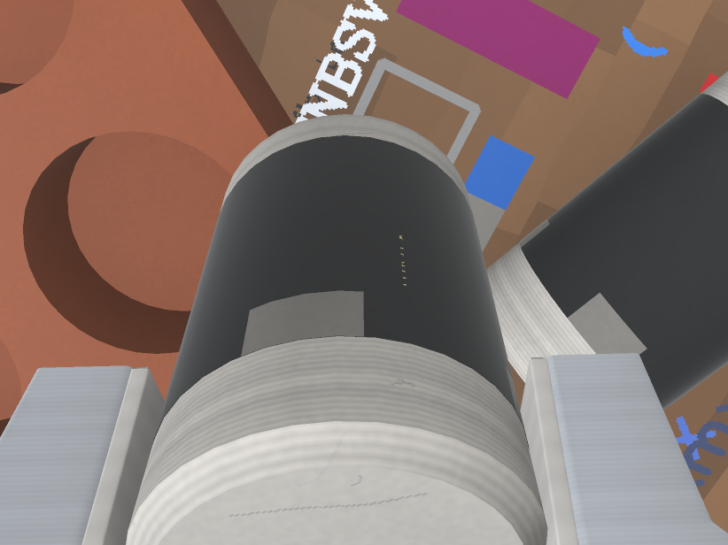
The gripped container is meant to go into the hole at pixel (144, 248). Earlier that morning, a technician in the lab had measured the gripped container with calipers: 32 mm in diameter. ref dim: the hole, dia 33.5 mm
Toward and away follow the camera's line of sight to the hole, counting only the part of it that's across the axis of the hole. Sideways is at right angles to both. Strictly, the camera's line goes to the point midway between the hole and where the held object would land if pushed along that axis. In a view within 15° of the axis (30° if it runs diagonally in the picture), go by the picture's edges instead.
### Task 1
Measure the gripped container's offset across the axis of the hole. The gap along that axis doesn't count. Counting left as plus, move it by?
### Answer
21.3 mm

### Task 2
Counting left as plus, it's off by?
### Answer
-21.3 mm

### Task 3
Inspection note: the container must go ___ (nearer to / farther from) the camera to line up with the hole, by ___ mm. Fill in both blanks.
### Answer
Farther from, 21.1 mm

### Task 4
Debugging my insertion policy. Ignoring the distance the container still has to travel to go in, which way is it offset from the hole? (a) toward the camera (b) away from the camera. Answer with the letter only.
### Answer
a

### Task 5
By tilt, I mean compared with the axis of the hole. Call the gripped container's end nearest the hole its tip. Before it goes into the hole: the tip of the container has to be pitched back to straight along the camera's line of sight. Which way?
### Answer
Away from the lens

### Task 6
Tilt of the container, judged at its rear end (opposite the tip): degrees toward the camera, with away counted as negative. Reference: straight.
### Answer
-11°

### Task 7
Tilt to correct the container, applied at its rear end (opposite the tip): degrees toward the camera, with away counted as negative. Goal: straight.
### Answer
11°

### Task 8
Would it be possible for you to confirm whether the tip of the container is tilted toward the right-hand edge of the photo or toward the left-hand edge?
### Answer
It is tilted toward the left-hand edge.

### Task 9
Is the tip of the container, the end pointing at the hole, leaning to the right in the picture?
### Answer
No
